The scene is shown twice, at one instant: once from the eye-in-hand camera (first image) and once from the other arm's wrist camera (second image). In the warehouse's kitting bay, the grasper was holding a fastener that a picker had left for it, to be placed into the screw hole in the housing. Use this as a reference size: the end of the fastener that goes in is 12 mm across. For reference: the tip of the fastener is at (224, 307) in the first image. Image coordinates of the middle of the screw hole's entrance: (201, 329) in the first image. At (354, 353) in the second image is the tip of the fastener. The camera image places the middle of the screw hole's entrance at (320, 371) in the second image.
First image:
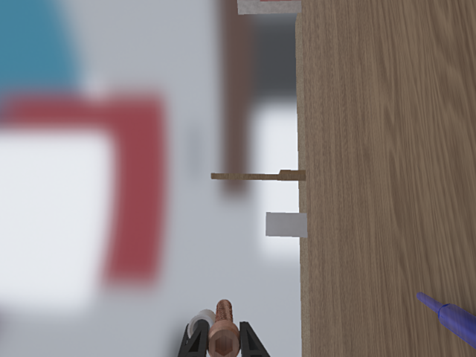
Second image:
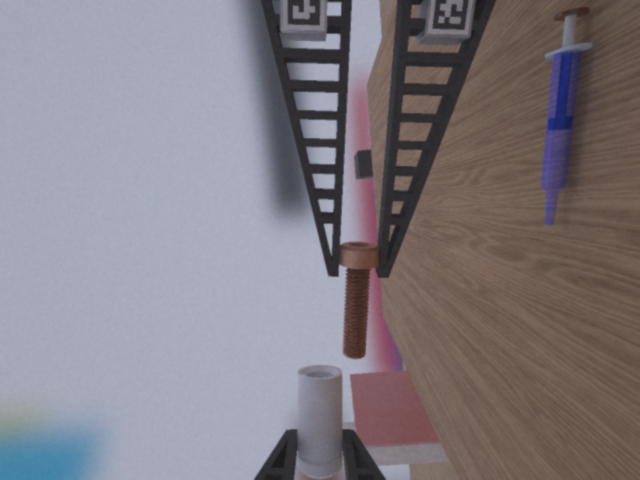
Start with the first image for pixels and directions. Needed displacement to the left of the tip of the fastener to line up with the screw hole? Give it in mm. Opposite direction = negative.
16.9
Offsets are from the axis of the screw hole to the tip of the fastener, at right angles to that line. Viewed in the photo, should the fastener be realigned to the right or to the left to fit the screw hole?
Left
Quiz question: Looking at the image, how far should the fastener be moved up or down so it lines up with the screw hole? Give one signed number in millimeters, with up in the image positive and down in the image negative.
-15.1 mm
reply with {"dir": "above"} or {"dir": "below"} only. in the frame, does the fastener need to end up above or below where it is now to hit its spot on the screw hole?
{"dir": "below"}
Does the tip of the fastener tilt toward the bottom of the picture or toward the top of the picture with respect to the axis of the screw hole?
up
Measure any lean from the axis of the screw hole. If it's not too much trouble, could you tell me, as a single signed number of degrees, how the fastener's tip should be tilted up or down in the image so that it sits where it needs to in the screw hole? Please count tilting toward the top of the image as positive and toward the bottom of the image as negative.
-15°
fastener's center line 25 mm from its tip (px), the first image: (224, 321)
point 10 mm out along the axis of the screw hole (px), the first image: (199, 331)
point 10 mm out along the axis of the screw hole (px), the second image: (320, 348)
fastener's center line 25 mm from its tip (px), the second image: (356, 306)
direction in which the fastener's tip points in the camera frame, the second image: [-0.03, 0.98, 0.19]
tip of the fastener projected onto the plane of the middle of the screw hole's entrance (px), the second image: (354, 361)
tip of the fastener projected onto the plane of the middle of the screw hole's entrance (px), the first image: (224, 306)
